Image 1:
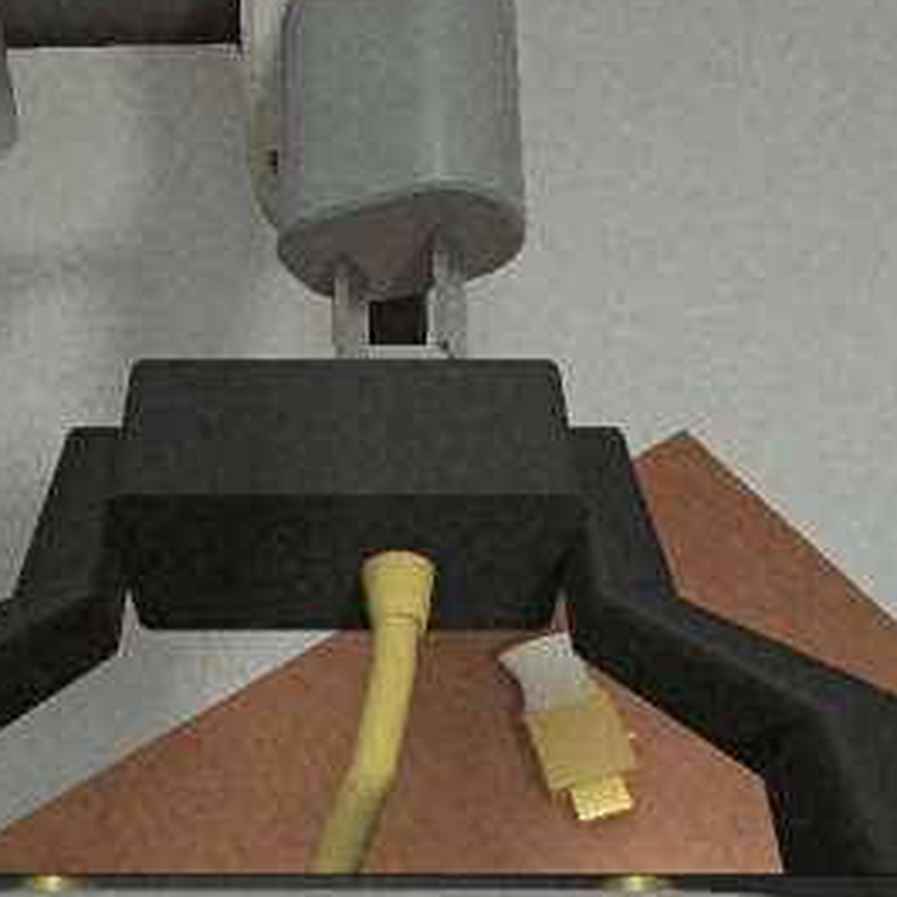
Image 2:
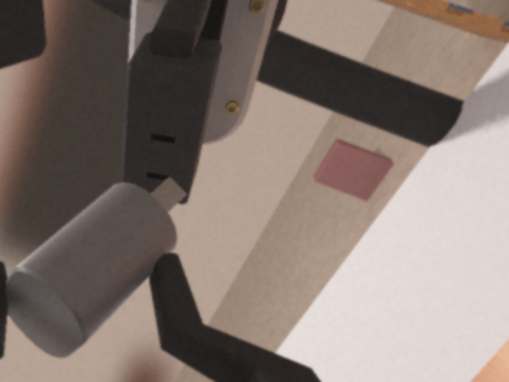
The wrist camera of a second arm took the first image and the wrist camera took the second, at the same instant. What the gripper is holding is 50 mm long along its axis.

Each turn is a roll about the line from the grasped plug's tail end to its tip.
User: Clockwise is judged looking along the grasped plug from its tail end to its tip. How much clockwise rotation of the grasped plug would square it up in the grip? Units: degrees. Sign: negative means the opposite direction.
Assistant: -26
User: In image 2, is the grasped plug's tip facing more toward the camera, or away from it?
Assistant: away
